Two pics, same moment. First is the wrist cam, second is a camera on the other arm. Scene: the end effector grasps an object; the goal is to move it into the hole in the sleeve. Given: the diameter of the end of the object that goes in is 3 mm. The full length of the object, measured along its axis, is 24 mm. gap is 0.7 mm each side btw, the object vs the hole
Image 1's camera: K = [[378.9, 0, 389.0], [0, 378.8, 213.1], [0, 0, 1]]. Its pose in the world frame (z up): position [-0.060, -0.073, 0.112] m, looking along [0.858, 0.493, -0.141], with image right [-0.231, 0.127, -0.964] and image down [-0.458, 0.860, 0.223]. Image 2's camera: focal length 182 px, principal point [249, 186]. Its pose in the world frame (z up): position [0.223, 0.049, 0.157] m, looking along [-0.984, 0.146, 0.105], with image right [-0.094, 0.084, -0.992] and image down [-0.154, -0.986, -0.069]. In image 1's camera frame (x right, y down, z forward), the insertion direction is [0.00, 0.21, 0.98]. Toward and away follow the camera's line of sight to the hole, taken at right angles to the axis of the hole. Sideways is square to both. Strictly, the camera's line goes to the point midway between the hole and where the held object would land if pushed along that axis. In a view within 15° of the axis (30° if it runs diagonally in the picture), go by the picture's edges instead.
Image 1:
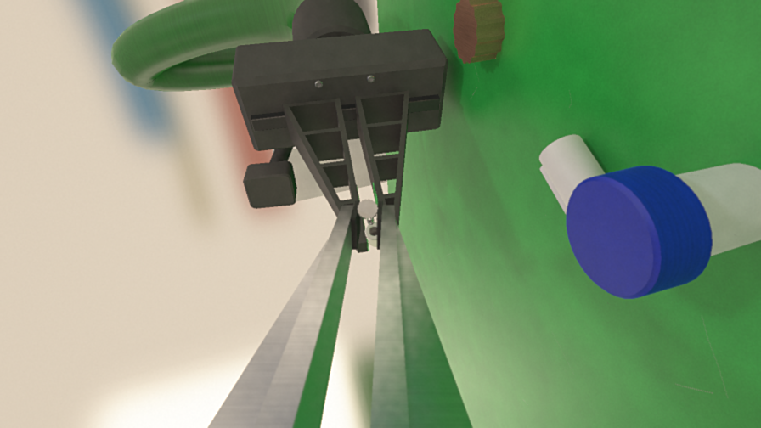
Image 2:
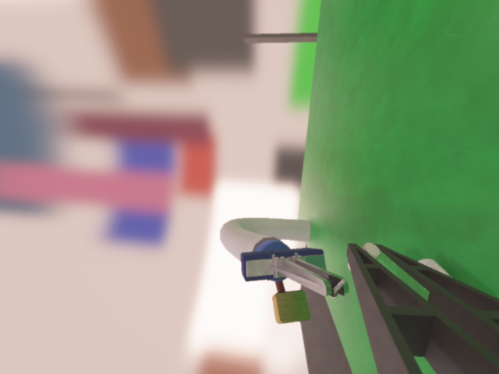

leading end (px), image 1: [370, 221]
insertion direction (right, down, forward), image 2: [0.08, -0.76, -0.64]
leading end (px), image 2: [344, 280]
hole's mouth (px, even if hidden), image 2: [354, 268]
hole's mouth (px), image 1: [374, 231]
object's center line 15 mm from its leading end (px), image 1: [368, 214]
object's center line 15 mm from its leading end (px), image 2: [336, 288]
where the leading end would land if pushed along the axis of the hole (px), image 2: [354, 270]
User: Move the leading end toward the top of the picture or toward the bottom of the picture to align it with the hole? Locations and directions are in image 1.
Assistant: down
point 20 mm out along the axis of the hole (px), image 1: [372, 222]
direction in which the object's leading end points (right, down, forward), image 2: [0.08, -0.76, -0.64]
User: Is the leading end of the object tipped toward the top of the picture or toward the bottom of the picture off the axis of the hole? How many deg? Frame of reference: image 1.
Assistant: 0 deg
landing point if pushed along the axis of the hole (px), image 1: [372, 228]
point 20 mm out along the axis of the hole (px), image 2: [342, 281]
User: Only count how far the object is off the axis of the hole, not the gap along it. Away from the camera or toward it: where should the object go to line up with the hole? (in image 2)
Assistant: Away from it
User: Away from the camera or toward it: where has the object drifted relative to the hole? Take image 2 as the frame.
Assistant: Toward it
